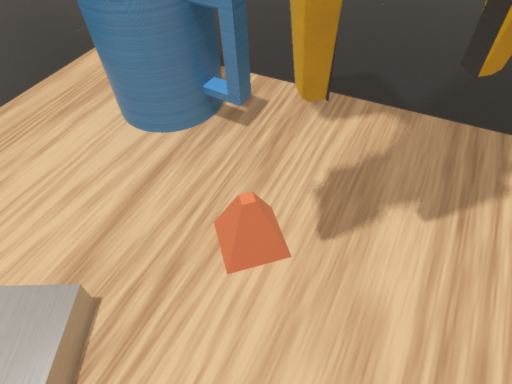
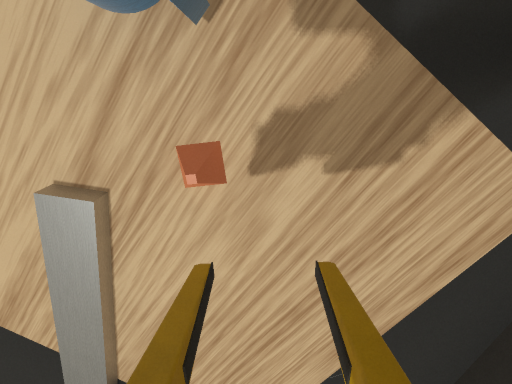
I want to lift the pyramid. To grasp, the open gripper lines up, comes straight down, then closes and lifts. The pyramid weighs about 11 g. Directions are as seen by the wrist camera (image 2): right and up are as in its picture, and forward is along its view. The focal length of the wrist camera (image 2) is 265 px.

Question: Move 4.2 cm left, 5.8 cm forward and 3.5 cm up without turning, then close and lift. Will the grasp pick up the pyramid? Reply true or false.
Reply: true

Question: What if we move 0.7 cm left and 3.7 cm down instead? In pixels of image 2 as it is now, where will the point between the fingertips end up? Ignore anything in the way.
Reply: (247, 358)

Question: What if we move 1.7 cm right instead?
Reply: (304, 268)
